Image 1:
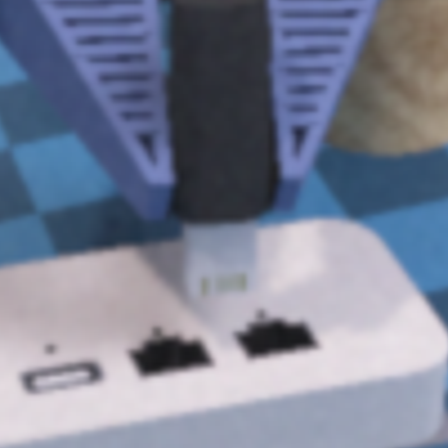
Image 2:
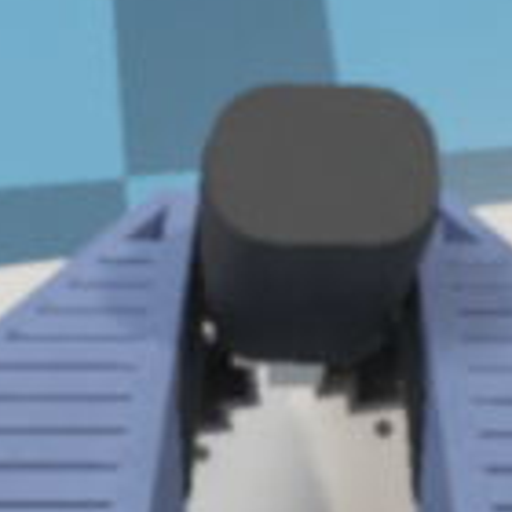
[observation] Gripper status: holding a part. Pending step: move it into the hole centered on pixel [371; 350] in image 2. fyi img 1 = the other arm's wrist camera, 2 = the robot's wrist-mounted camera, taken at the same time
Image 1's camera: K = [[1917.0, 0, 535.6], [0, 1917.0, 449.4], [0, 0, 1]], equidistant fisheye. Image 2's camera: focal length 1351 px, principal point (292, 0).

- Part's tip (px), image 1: (221, 285)
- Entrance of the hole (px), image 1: (171, 358)
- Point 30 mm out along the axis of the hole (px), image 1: (173, 210)
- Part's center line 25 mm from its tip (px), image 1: (220, 155)
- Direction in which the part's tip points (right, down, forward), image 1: [-0.08, 0.81, 0.58]
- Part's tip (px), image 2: (292, 332)
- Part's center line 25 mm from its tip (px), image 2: (303, 271)
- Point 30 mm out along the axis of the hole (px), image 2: (391, 270)
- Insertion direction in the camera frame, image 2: [-0.01, 0.47, 0.88]
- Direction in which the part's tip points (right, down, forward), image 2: [-0.04, 0.43, 0.90]
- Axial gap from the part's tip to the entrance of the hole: 13.4 mm
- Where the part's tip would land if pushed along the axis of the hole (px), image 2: (291, 363)
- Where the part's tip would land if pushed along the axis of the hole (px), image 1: (219, 349)

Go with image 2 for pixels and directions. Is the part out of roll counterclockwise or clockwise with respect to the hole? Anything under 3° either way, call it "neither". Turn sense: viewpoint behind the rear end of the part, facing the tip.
Clockwise

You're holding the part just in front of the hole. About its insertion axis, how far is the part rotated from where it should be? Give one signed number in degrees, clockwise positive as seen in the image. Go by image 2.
+8.1°

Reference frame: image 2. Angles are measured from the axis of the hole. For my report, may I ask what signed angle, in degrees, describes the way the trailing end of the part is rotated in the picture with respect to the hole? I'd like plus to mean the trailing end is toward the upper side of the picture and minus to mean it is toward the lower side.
-2.7°

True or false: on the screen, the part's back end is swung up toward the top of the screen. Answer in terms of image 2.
False

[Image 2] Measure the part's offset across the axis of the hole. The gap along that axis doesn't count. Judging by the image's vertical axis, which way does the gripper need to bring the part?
Up

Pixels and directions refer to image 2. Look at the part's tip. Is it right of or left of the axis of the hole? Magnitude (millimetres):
8.8 mm left

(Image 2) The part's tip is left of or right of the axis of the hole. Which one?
Left

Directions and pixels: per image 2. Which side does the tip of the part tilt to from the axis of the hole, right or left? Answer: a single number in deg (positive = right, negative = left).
-1.7
